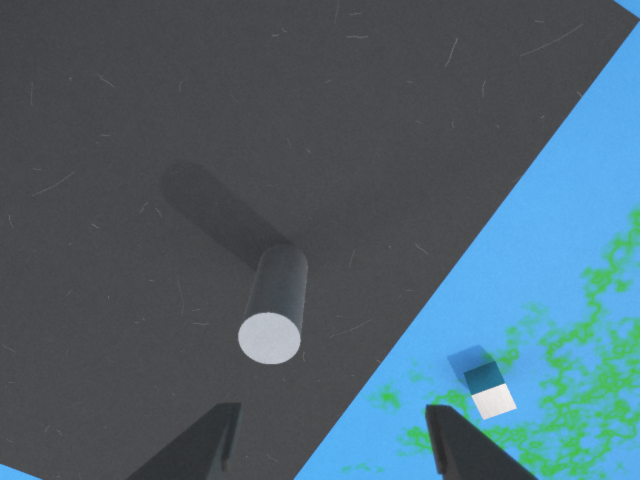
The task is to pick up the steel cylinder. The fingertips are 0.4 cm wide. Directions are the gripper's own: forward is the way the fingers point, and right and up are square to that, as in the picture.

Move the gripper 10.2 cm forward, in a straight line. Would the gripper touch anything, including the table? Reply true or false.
false

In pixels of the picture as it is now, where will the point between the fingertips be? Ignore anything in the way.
[333, 240]

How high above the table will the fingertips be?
5.9 cm

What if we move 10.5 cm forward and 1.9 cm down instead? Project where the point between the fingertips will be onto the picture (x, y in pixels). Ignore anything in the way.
[333, 276]

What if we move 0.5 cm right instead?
[355, 408]

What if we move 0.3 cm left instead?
[322, 408]

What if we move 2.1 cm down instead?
[333, 468]

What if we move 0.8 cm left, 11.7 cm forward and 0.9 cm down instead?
[316, 244]

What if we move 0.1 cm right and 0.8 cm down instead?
[337, 433]

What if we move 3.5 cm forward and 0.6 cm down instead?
[333, 343]

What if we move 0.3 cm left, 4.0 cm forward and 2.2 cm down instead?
[323, 375]
